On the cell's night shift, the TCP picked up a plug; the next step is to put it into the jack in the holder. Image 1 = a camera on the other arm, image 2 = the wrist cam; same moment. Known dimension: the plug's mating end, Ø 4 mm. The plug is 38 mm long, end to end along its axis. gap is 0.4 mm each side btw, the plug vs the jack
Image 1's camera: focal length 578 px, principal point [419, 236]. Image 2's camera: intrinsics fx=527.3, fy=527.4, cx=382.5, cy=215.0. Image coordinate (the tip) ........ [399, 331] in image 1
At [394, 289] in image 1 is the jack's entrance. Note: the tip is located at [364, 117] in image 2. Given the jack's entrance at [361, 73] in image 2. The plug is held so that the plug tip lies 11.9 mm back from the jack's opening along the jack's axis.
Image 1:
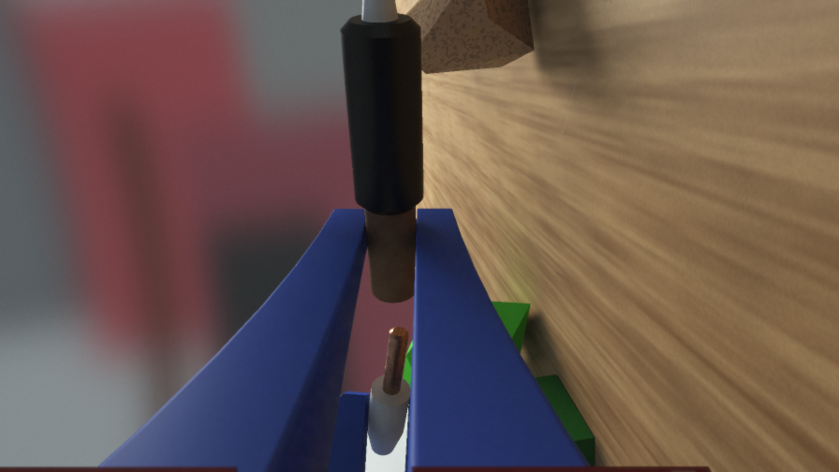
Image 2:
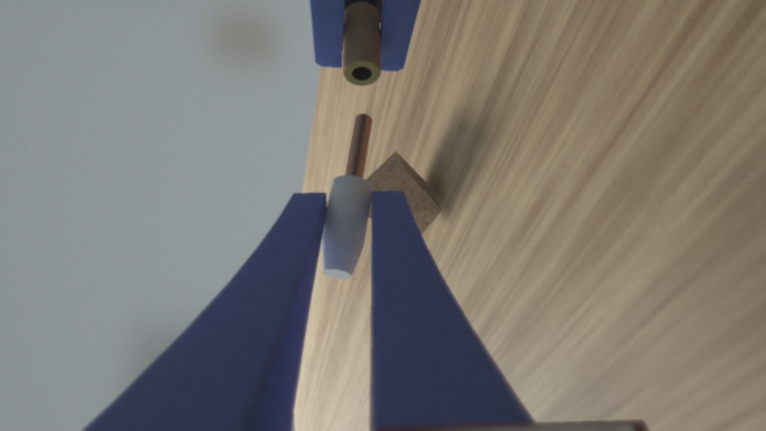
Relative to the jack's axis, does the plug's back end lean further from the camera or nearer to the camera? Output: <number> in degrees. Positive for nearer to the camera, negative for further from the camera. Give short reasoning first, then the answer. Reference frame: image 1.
Tip at [399, 331]
30 mm back along its center line: [385, 423]
If it were straight, that would be at [404, 429]
The difference has a component of 6.2 px further from the camera
At about 3.44 px/mm, that's 6.2 / 3.44 = 1.8 mm
Its back end leans asin(1.8 / 30) = 3° that way, so its tip points nearer to the camera
Answer: -3
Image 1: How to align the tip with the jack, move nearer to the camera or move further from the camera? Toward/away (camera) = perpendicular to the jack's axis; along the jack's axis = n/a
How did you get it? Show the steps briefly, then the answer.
Image 1: tip at [399, 331], jack at [394, 289]
Image 2: tip at [364, 117], jack at [361, 73]
Let g be the gap along the axis, d the offset away from image 1's camera, and s the offset to the right in image 1
s ≈ 0.6 mm
In image 1 it looks 8.8 mm out along the axis: 0.8 g - 0.6 d = 8.8
In image 2 it looks 9.6 mm out along the axis: 0.74 g + 0.67 d + 0.1 s = 9.6
Solving: g = 11.9 mm, d = 1.1 mm
Answer: Nearer
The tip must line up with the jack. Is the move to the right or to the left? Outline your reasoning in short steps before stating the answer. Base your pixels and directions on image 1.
Tip at [399, 331], jack at [394, 289]
Gap along the axis ≈ 11.9 mm
Pushed straight in, it lands at [397, 285]
Its miss has a component of 3.1 px to the right
Scale that way ≈ 5.15 px/mm
Offset = 3.1 / 5.15 = 0.6 mm
Answer: Left
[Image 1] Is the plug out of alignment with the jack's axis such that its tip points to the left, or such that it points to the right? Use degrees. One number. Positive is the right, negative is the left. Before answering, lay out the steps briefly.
Tip at [399, 331]
30 mm back along its center line: [385, 423]
If it were straight, that would be at [404, 429]
The difference has a component of 18.4 px to the left
At about 4.28 px/mm, that's 18.4 / 4.28 = 4.3 mm
Its back end leans asin(4.3 / 30) = 8° that way, so its tip points to the right
Answer: 8
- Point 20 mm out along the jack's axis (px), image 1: [398, 364]
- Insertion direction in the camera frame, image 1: [-0.02, -0.85, -0.53]
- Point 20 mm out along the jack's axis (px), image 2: [362, 143]
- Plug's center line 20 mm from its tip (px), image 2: [351, 193]
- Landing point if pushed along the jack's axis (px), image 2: [363, 77]
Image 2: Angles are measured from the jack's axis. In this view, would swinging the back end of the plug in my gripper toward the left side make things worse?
Yes
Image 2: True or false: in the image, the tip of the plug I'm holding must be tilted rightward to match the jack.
False
